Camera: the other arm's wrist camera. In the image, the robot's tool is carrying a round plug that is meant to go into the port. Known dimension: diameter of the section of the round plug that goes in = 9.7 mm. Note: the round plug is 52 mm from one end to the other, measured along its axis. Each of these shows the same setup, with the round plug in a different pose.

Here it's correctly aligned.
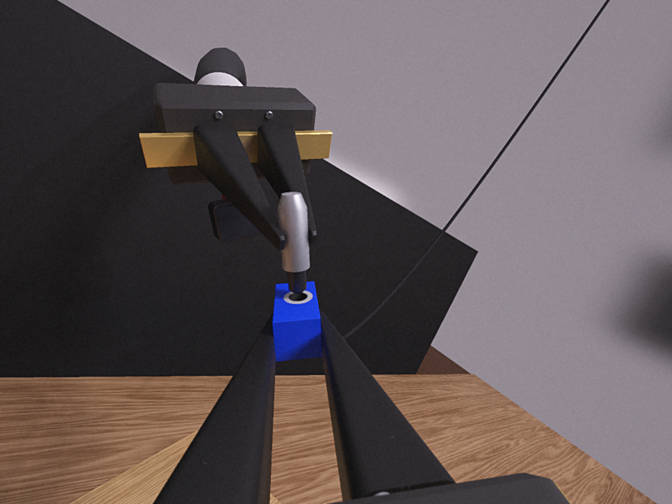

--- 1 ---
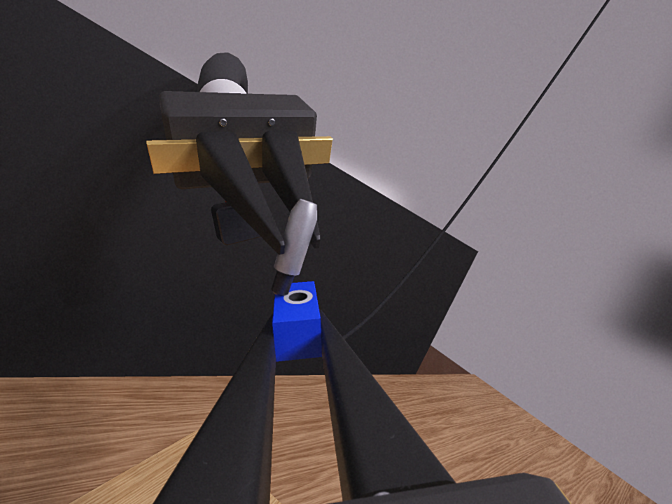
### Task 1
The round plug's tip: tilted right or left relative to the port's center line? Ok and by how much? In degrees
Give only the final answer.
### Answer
Left, 21°

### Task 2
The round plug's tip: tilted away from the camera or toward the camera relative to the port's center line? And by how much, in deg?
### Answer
Toward, 5°
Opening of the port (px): [298, 296]
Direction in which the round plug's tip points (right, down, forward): [-0.32, 0.93, 0.19]

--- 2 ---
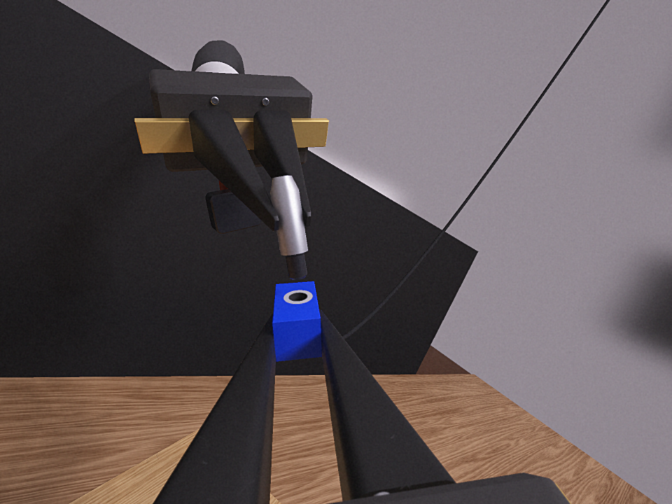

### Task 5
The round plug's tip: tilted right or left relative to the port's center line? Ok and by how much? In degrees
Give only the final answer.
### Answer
Right, 5°

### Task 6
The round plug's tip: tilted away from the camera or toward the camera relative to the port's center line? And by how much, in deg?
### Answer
Toward, 10°
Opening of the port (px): [298, 296]
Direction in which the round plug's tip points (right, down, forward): [0.13, 0.97, 0.18]

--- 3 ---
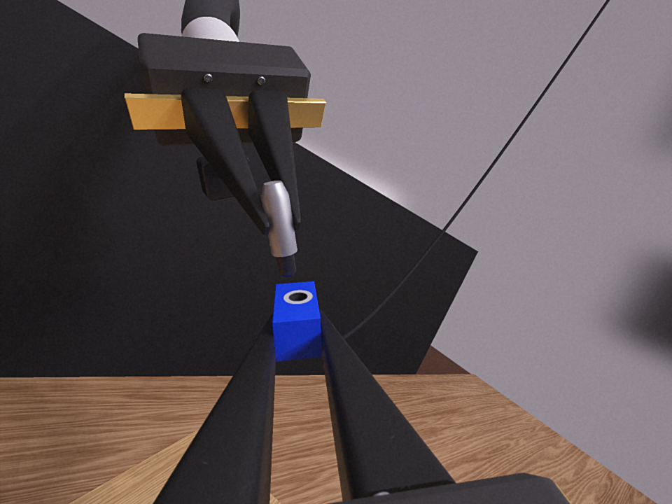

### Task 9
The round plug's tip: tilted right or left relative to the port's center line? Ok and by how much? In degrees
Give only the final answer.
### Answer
Right, 5°

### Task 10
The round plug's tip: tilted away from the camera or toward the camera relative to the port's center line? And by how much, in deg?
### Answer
Away, 2°
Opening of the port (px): [298, 296]
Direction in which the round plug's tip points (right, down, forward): [0.09, 0.92, 0.38]

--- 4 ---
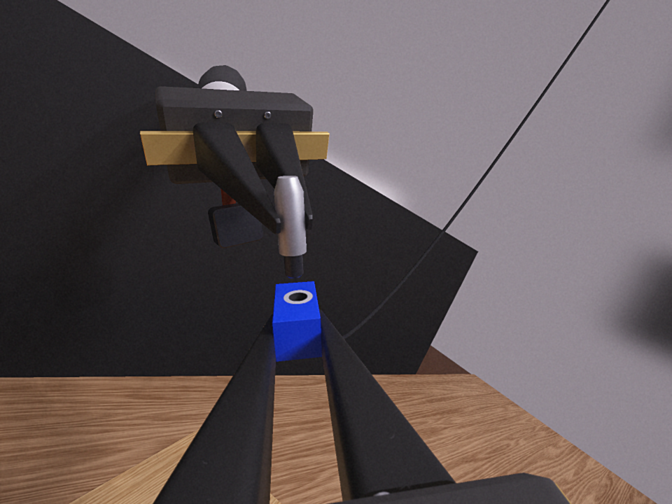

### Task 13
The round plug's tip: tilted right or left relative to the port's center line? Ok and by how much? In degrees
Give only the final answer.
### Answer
0°

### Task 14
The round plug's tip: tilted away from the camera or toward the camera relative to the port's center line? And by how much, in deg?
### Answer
0°
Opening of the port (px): [298, 296]
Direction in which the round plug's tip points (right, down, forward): [0.02, 0.94, 0.35]
